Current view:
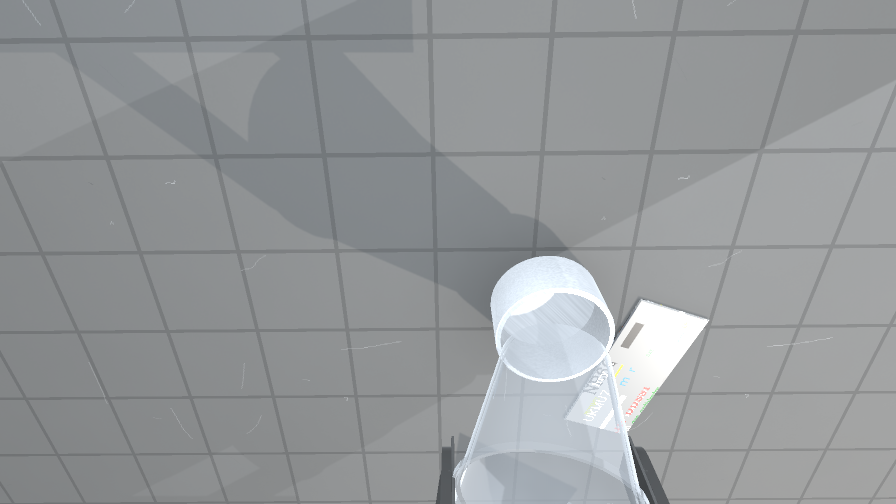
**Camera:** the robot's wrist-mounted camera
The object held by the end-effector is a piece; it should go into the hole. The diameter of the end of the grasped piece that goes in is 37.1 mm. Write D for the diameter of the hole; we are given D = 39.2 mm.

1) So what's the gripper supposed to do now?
Swing the piece's rear end 14 degrees right, pivoting on its leading end. Move the piece 2.6 mm right and 1.2 mm toward the camera. Then guide it straight in.

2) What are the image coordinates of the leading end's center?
(554, 364)

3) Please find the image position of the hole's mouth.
(555, 338)

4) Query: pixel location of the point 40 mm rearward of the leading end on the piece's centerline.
(548, 472)

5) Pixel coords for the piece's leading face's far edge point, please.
(565, 400)

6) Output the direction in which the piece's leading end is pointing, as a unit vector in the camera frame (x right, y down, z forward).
[0.22, -0.54, 0.81]

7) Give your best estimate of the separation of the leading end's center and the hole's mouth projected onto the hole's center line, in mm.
11.3 mm

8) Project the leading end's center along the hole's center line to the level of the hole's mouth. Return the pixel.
(548, 342)

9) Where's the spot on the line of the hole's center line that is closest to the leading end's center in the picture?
(561, 359)
